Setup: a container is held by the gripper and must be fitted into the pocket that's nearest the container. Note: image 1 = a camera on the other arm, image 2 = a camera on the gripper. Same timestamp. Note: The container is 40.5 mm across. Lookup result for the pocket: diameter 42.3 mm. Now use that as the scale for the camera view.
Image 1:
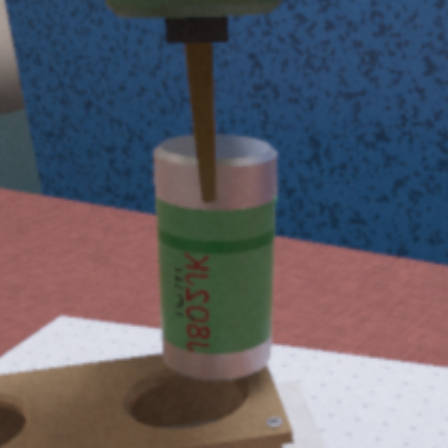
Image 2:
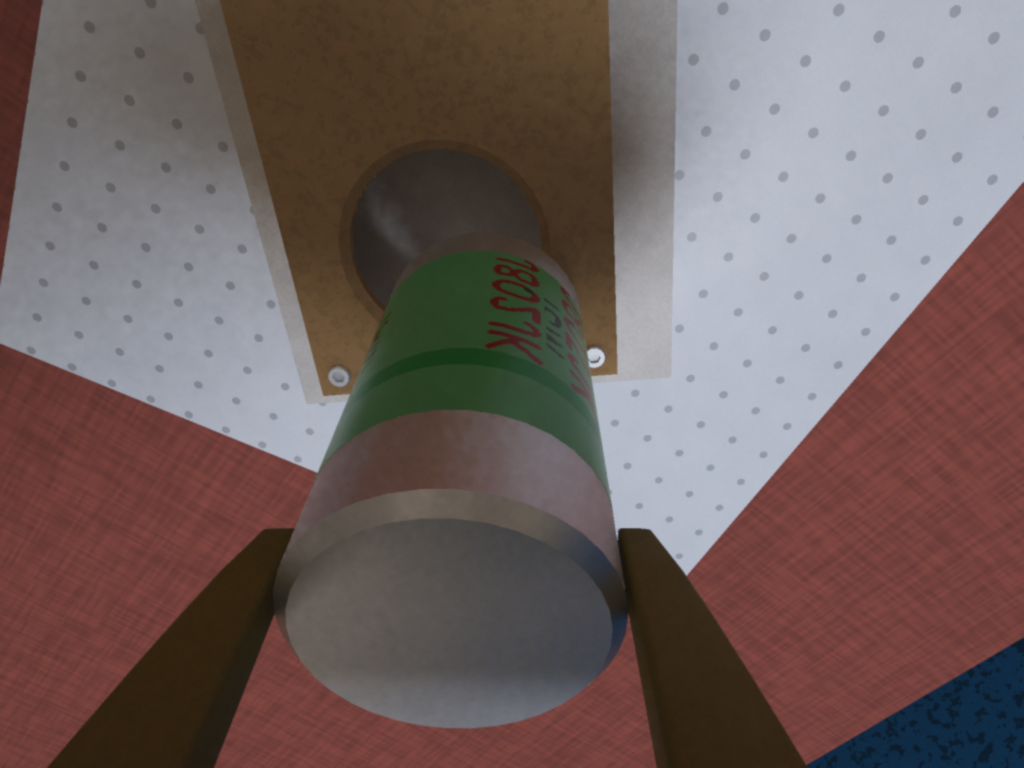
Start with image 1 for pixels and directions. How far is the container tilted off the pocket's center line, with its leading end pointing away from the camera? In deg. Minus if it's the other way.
0
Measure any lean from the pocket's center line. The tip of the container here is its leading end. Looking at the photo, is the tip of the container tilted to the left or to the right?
To the left.
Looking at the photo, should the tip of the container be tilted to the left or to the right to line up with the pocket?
To the right.
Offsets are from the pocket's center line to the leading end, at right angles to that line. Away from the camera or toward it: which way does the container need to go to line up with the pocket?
toward
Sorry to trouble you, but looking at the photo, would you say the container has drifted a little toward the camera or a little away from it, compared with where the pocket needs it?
away
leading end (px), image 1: [217, 358]
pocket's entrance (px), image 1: [186, 394]
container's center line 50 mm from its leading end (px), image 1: [216, 229]
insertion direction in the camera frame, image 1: [0.05, 0.88, 0.47]
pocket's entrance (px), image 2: [444, 251]
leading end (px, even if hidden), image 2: [485, 320]
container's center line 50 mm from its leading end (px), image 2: [468, 472]
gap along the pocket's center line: 9 mm
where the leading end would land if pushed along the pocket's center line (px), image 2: [488, 305]
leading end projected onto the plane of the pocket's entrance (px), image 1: [219, 379]
